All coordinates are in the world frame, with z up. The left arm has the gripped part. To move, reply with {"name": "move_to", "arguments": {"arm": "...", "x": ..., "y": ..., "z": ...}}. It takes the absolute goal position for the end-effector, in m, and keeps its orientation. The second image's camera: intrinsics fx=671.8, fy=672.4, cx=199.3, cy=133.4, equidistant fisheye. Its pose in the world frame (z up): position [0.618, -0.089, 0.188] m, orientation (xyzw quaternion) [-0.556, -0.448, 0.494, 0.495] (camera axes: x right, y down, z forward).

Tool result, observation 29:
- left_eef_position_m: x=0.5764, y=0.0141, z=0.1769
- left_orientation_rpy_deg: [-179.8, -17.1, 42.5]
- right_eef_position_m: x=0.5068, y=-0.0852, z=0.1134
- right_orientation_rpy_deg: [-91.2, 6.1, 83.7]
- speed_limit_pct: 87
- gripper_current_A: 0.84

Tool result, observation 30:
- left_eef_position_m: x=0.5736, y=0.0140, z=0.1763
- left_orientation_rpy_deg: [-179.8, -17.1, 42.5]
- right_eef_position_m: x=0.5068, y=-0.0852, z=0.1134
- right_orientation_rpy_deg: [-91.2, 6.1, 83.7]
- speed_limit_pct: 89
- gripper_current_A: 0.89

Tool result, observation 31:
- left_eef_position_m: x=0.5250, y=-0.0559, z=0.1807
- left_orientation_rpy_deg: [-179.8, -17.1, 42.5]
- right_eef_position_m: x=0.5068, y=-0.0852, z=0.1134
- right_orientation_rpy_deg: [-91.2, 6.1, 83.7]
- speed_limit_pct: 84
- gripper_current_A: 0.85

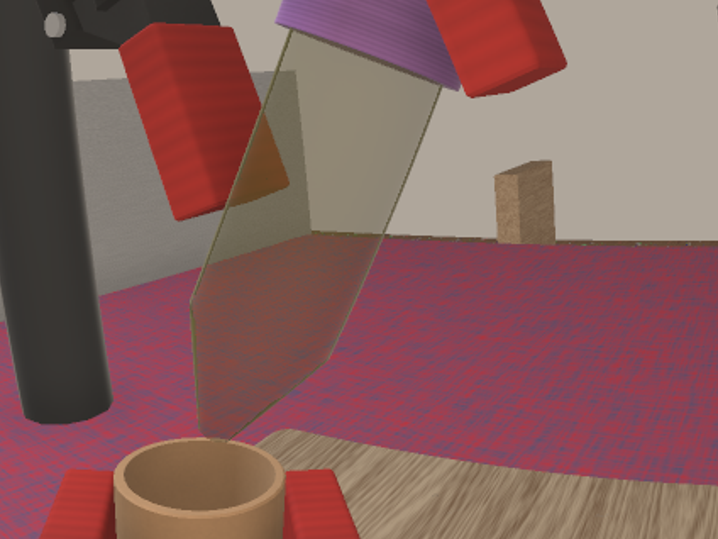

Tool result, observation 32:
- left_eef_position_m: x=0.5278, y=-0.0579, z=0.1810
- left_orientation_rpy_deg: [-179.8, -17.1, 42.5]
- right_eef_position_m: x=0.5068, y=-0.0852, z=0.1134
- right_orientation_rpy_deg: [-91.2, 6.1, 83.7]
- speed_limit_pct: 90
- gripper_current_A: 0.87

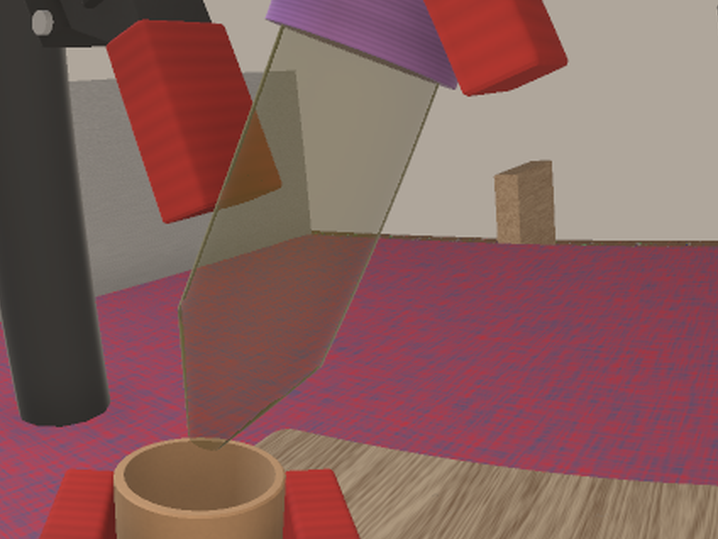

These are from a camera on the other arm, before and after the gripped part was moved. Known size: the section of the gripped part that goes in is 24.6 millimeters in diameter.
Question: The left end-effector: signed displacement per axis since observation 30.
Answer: x=-0.0458, y=-0.0719, z=0.0047

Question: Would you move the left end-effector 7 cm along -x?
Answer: {"name": "move_to", "arguments": {"arm": "left", "x": 0.4578, "y": -0.0579, "z": 0.1810}}
